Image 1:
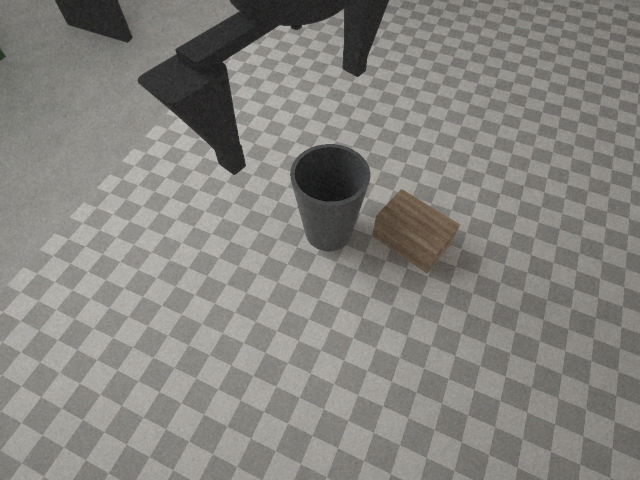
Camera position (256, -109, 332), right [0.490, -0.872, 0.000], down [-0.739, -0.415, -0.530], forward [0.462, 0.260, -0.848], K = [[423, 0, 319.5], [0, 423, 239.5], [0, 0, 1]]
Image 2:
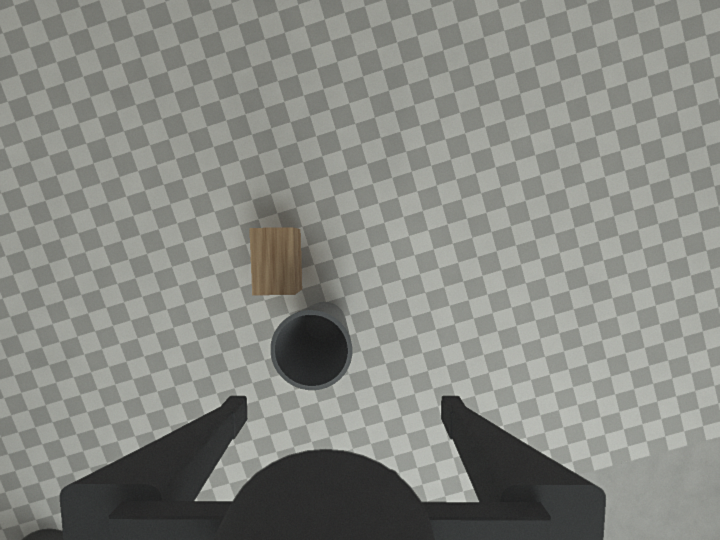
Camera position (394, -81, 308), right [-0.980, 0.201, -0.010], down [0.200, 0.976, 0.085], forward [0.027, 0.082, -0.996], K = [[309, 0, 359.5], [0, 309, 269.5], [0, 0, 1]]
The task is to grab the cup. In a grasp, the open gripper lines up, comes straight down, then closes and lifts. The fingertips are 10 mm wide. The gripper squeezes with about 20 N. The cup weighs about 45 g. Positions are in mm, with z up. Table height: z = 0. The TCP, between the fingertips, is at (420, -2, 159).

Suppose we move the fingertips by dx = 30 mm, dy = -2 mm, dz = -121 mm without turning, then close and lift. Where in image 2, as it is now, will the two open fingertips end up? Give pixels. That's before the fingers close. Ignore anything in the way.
(264, 341) and (373, 340)

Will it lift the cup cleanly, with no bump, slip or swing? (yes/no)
yes

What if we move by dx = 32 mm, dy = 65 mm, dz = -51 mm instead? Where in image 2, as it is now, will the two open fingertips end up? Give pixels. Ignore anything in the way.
(251, 466) and (392, 466)

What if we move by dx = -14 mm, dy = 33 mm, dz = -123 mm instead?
(321, 366) and (428, 366)

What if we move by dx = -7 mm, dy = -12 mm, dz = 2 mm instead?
(254, 384) and (450, 384)

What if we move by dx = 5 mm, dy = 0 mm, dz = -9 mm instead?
(245, 401) and (428, 400)

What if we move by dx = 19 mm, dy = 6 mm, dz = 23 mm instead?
(189, 457) and (414, 457)

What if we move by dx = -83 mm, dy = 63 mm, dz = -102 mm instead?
(406, 395) and (521, 395)

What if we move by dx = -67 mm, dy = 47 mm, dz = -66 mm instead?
(386, 403) and (521, 403)

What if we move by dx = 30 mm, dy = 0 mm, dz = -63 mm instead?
(239, 368) and (376, 368)
